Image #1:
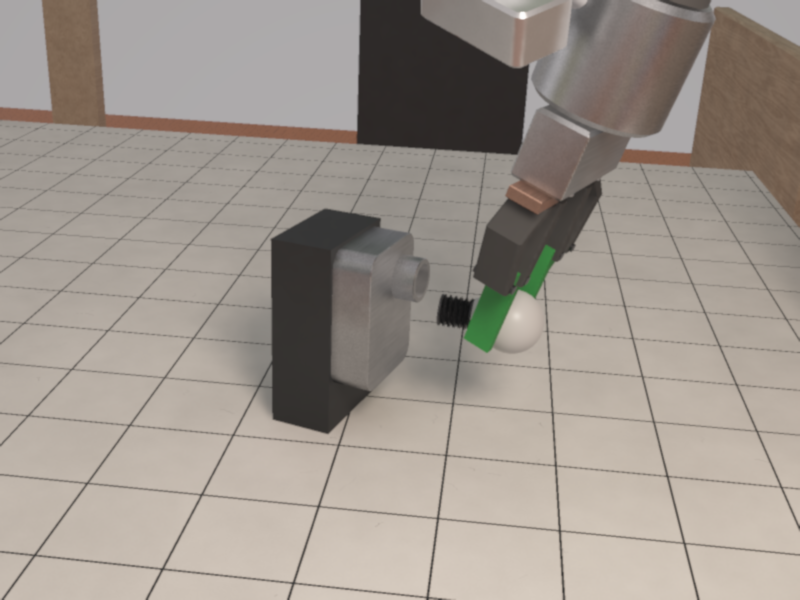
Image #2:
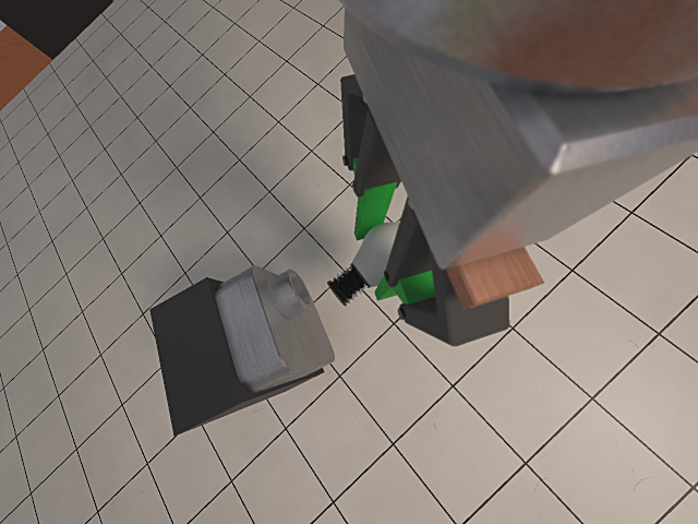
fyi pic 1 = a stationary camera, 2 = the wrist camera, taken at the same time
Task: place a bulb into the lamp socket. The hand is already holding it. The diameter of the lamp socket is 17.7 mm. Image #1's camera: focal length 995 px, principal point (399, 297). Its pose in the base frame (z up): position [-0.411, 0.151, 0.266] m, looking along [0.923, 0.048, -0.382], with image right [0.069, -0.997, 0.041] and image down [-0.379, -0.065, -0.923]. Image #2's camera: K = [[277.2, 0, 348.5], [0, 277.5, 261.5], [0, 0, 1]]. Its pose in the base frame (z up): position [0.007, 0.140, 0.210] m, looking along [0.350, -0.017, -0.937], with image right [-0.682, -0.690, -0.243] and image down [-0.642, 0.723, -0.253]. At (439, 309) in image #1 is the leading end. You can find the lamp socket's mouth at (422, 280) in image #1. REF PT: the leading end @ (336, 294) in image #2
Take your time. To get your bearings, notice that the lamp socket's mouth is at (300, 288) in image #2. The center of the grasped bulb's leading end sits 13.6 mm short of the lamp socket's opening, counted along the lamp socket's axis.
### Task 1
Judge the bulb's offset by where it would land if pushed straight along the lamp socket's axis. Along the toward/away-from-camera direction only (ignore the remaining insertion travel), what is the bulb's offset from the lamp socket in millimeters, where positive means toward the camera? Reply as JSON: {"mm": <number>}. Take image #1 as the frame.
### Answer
{"mm": 3.8}

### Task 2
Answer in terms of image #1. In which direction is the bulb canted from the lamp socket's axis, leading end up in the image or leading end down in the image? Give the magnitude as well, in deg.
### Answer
down, 2°

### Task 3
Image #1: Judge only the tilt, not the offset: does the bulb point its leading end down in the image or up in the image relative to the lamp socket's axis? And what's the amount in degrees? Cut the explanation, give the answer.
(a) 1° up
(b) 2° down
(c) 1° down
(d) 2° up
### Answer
b

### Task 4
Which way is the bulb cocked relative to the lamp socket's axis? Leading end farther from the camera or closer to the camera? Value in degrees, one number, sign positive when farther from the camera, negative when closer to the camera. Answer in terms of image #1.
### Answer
-11

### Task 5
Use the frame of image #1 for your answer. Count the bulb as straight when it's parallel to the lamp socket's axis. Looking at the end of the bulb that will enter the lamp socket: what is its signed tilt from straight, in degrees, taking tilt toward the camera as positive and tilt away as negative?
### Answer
11°
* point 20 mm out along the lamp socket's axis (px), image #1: (458, 287)
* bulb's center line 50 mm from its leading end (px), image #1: (538, 326)
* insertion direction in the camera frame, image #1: [-0.92, -0.19, 0.35]
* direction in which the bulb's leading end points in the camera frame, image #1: [-0.97, -0.16, 0.17]
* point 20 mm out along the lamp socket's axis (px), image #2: (334, 270)
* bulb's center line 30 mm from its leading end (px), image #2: (380, 260)
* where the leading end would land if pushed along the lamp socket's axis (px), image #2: (313, 305)
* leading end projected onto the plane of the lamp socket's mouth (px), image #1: (414, 304)

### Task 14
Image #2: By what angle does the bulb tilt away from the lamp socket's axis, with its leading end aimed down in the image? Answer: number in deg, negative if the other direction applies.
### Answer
9

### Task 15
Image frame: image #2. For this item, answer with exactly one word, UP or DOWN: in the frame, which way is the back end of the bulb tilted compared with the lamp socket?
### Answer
UP

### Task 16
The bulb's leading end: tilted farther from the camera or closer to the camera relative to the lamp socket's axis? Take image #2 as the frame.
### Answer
closer
